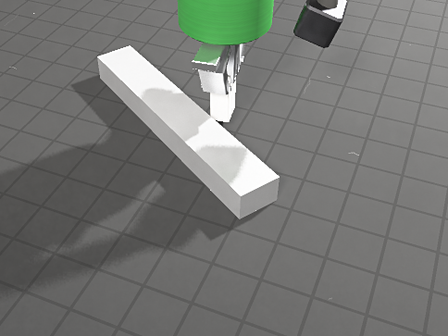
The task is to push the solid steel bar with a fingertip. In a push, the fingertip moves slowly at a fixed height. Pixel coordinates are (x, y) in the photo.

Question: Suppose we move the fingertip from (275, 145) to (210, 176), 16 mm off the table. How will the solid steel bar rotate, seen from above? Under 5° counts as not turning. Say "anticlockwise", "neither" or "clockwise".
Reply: clockwise
